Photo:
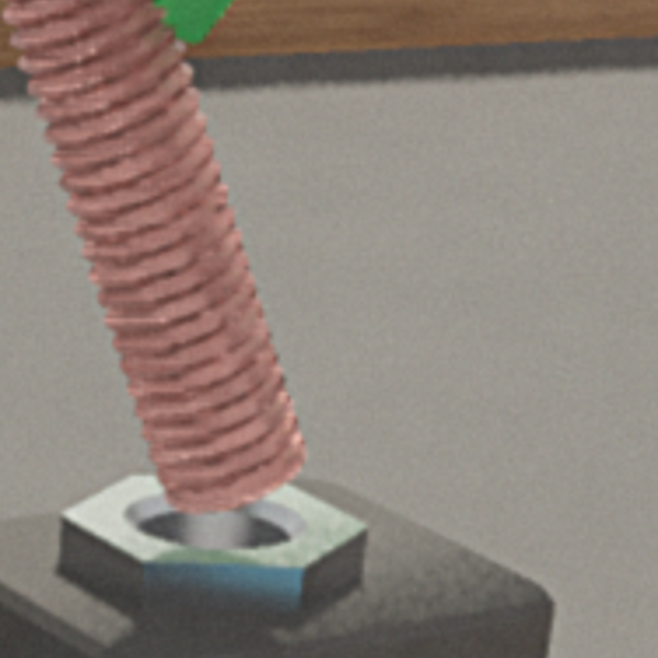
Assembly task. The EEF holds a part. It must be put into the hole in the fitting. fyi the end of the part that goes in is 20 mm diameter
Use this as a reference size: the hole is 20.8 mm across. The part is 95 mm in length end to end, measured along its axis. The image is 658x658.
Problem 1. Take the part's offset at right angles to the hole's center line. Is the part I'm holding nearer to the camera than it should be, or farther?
It's nearer than it should be.
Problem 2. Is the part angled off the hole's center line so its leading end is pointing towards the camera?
no
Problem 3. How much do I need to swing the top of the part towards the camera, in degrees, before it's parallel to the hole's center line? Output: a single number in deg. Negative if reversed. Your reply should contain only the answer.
-7
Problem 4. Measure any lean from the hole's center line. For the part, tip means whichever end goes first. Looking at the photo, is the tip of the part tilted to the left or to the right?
To the right.
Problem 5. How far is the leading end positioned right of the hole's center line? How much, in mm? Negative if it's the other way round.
2.3
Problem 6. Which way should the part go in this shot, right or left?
It should go left.
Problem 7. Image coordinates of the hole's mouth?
(214, 519)
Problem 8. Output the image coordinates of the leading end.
(235, 478)
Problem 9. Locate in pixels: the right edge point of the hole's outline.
(292, 525)
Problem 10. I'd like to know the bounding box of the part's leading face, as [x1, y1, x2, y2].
[168, 444, 303, 513]
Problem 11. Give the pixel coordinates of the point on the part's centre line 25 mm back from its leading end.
(181, 306)
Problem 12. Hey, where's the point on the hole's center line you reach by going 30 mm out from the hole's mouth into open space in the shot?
(235, 300)
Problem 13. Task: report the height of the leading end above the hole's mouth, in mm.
9.7
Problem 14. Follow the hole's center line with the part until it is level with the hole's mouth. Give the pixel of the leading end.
(229, 549)
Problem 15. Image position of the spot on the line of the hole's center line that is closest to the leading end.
(221, 450)
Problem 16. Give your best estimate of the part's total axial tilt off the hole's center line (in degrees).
22
